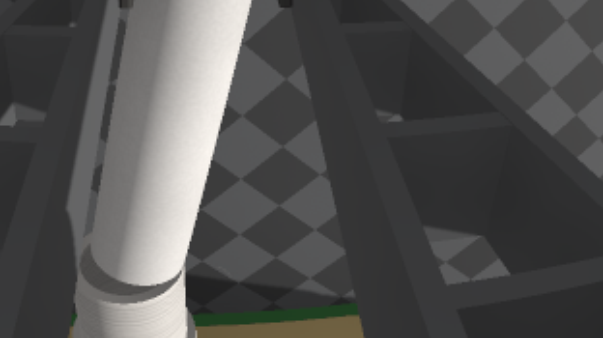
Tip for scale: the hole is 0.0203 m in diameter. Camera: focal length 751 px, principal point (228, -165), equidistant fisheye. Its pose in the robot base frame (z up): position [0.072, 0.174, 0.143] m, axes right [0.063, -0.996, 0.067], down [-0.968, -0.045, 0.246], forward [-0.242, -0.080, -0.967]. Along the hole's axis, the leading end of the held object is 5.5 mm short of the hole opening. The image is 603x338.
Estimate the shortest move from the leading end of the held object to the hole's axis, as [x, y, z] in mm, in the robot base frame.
[-0.2, 3.0, -1.8]
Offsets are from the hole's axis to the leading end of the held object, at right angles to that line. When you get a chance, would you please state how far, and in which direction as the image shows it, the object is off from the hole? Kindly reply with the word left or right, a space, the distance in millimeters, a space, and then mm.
right 2.8 mm
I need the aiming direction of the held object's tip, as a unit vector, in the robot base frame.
[-0.99, 0.14, -0.01]
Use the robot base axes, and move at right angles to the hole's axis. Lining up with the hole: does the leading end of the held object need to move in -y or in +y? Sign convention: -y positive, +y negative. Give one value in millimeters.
-3.0
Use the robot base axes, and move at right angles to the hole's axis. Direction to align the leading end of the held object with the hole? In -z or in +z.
-z
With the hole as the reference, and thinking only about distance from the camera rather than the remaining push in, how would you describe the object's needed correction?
Further from the camera
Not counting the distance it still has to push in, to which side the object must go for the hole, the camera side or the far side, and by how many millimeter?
To the far side, 2.1 mm.
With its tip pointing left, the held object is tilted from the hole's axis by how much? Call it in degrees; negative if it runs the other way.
11
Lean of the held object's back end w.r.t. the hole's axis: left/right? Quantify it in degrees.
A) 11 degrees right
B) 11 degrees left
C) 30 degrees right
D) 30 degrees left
A
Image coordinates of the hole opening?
(125, 261)
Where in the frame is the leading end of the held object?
(138, 251)
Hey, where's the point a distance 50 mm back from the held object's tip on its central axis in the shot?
(178, 60)
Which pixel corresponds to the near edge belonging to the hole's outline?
(129, 295)
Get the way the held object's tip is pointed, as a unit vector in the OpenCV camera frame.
[-0.20, 0.95, 0.24]
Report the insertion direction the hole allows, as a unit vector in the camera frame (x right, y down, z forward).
[0.00, 0.97, 0.25]
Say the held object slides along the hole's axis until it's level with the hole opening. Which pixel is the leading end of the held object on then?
(139, 267)
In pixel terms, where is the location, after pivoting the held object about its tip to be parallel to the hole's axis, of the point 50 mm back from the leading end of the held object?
(122, 54)
